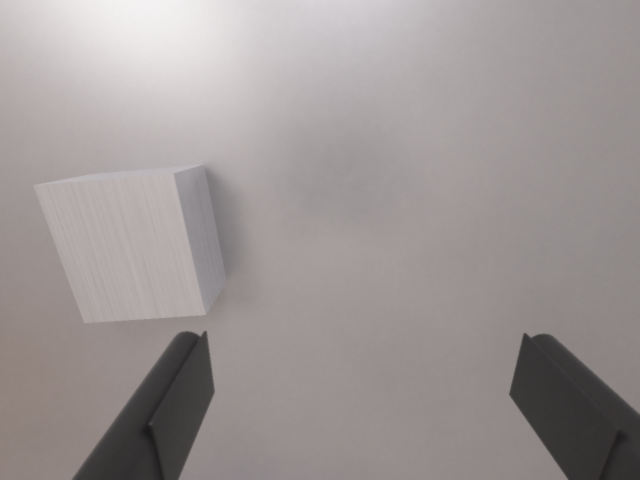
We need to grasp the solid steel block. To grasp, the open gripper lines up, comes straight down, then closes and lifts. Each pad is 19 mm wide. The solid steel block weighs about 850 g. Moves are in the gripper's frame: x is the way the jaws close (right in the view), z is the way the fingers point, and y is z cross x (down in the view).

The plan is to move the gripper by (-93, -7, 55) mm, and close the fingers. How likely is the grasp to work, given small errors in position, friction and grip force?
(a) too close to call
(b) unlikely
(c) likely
a
